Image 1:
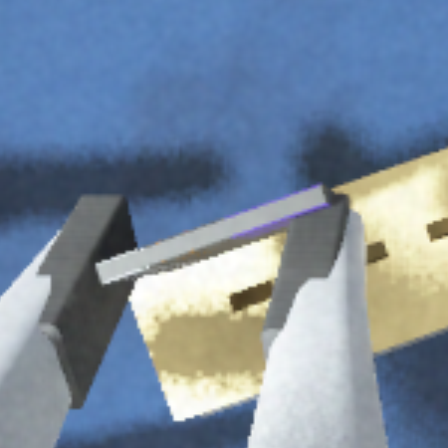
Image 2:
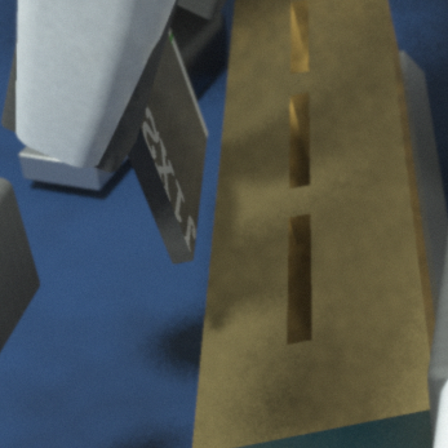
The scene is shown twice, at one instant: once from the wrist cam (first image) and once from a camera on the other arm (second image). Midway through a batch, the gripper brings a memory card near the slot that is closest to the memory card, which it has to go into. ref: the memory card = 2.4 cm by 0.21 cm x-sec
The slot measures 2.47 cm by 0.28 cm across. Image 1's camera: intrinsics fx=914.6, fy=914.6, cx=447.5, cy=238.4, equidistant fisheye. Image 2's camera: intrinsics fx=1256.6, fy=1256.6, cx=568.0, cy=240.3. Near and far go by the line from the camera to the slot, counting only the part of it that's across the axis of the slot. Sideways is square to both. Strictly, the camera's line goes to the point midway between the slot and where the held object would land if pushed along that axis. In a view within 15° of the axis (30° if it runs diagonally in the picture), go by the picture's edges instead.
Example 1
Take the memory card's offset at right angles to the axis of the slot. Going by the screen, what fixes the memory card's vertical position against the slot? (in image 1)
Bring it lower
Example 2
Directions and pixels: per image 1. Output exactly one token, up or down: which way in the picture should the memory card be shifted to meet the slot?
down
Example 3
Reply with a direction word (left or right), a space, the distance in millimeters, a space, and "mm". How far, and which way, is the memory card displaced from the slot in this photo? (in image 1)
left 5.7 mm
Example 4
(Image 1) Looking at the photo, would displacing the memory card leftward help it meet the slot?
No
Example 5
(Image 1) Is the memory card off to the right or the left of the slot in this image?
The left
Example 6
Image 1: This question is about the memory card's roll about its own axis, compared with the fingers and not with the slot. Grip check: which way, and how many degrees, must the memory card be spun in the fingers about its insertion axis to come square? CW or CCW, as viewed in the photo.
CW 19°
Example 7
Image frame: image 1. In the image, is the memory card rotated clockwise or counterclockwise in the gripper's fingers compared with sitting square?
counterclockwise
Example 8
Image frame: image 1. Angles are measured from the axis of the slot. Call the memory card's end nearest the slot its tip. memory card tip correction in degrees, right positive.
-2
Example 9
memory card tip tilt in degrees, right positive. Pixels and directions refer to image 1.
2
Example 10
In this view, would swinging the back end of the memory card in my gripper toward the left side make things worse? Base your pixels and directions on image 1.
Yes
